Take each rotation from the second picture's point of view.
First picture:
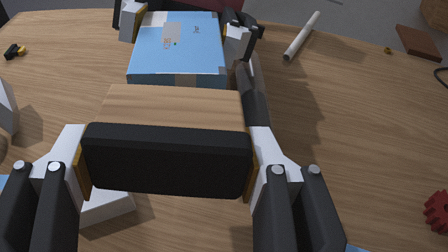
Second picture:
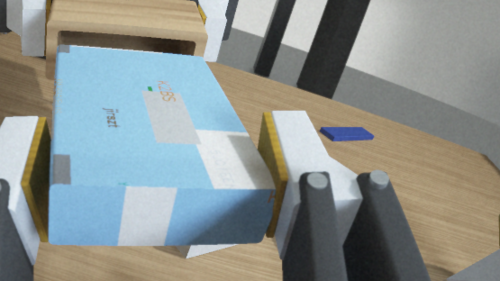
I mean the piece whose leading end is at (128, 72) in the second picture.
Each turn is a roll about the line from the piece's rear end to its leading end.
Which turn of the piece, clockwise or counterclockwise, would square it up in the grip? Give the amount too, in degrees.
11.1° counterclockwise
